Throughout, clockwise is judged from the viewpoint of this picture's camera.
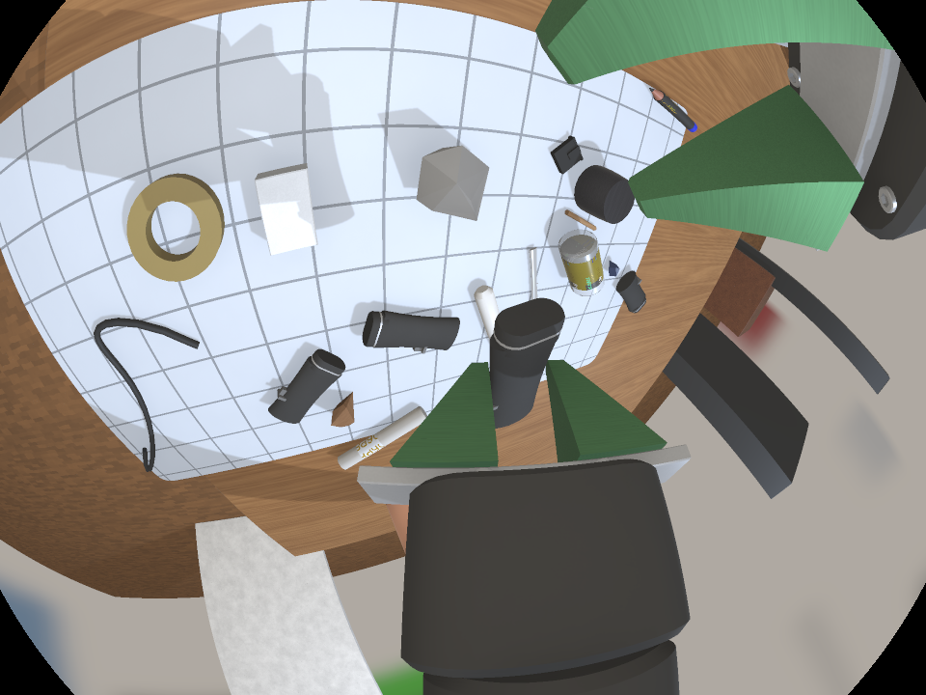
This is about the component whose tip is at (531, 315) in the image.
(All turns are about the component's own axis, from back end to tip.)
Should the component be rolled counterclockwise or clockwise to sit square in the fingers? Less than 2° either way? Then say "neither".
clockwise
